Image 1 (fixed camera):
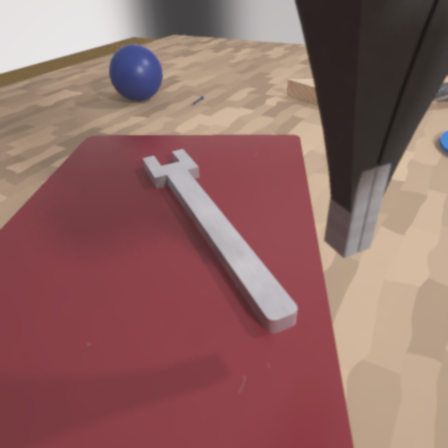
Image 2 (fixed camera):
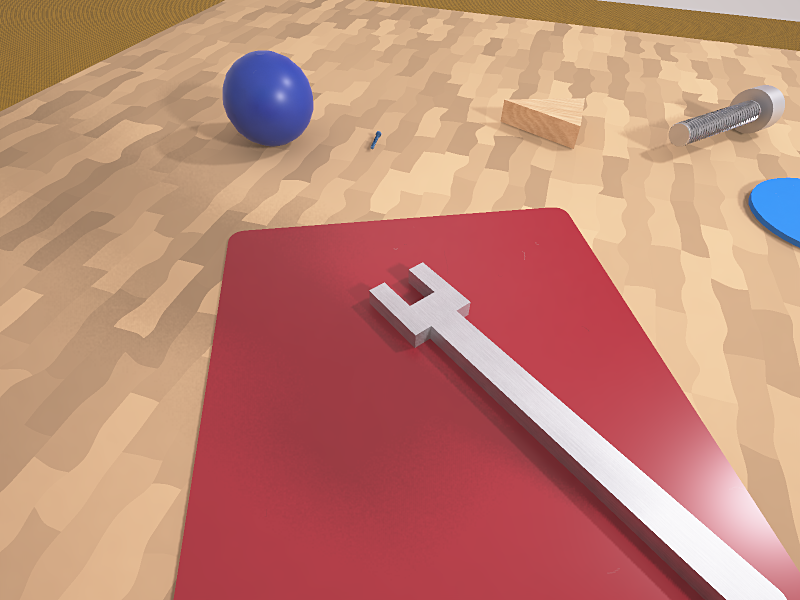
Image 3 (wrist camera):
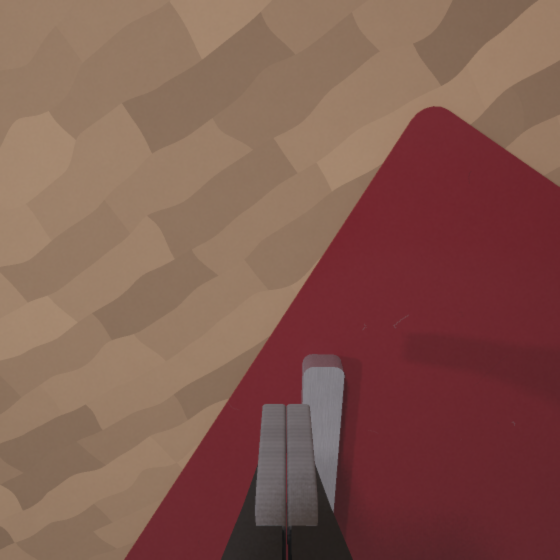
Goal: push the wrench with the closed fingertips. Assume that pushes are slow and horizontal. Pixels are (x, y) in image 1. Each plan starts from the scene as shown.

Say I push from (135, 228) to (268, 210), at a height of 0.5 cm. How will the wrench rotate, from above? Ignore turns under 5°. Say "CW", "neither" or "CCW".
CCW

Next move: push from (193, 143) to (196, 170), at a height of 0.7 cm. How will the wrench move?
It slides along with almost no turn.

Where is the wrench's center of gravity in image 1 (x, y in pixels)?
(201, 210)

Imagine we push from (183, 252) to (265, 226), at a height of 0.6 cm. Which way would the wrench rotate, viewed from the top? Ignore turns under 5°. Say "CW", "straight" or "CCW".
CCW

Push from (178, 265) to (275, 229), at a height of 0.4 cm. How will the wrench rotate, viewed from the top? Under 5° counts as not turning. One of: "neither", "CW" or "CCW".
CCW

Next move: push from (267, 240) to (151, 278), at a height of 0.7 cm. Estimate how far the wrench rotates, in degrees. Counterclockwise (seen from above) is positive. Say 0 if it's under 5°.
-33

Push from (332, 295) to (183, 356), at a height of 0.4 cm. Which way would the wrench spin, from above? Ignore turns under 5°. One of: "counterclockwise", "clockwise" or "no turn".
clockwise

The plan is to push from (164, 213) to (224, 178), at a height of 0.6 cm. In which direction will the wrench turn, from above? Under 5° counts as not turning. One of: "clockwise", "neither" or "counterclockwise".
clockwise

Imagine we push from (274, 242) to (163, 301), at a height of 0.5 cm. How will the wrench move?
It slides, and turns clockwise by about 30° (seen from above).

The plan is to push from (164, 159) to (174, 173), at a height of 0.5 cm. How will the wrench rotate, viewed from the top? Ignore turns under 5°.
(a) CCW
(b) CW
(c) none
c

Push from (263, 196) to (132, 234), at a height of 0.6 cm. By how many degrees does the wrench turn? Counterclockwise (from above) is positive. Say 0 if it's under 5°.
-25
